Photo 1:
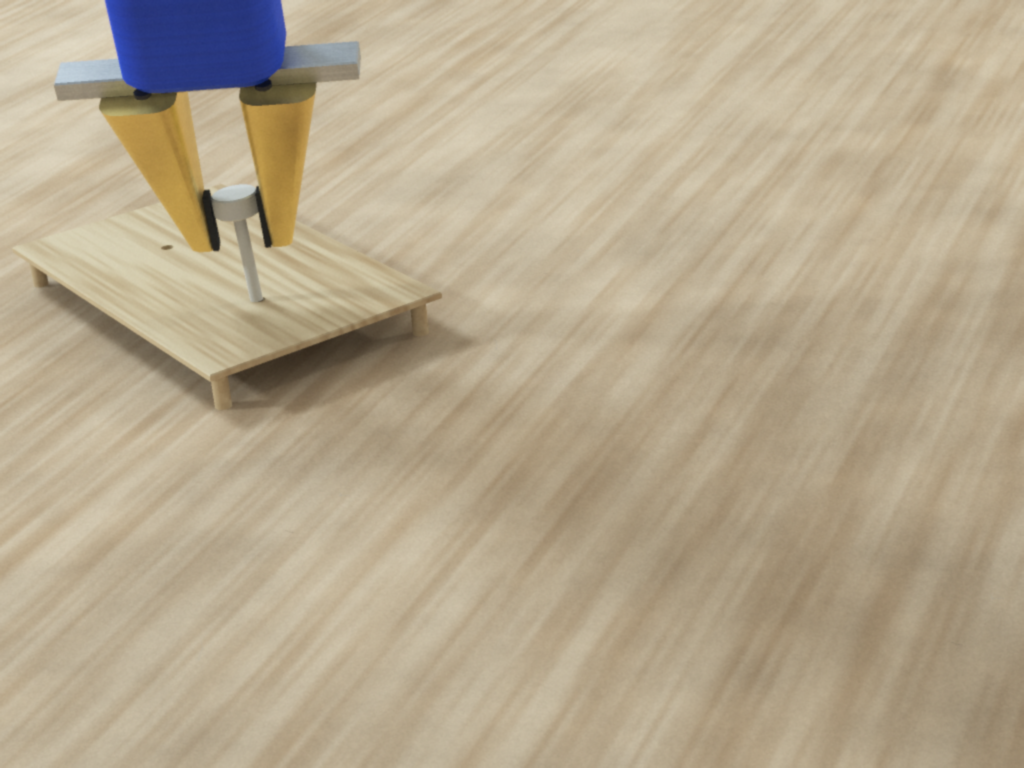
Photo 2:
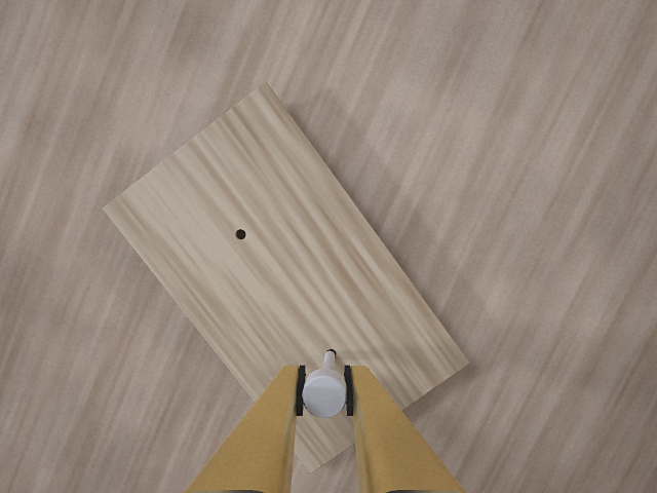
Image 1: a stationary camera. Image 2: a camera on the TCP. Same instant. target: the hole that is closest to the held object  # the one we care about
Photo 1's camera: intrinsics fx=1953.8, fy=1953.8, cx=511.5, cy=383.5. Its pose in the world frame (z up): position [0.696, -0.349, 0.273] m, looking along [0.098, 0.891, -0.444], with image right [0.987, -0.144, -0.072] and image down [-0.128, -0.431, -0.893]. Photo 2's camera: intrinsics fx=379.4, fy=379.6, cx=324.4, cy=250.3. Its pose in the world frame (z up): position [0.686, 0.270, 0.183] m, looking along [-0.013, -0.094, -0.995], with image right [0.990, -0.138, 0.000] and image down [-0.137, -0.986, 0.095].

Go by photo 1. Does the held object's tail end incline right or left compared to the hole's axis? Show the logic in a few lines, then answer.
Leading end at [256, 299]
30 mm back along its center line: [237, 209]
If it were straight, that would be at [243, 209]
The difference has a component of 6.5 px left
At about 3.33 px/mm, that's 6.5 / 3.33 = 2.0 mm
Its tail end leans asin(2.0 / 30) = 4° that way, so its leading end points right
Answer: Left
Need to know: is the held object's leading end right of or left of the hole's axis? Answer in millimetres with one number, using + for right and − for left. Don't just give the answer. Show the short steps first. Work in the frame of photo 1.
Leading end at [256, 299], hole at [258, 299]
Gap along the axis ≈ 0.3 mm
Pushed straight in, it lands at [256, 300]
Its miss has a component of 1.9 px left
Scale that way ≈ 3.25 px/mm
Offset = 1.9 / 3.25 = 0.6 mm
Answer: -0.6
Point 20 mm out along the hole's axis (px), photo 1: [250, 239]
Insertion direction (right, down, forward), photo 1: [0.07, 0.89, 0.44]
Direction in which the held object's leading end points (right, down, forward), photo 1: [0.14, 0.89, 0.44]
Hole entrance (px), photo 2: [331, 354]
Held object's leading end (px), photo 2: [330, 355]
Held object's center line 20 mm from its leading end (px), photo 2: [327, 376]
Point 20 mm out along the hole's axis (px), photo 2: [332, 374]
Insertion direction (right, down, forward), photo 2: [0.00, -0.09, 1.00]
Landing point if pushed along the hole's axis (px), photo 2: [330, 355]
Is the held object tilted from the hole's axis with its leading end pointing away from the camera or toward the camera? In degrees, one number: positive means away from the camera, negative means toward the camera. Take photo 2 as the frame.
0
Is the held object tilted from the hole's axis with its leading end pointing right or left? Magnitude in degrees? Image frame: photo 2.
Right, 4°
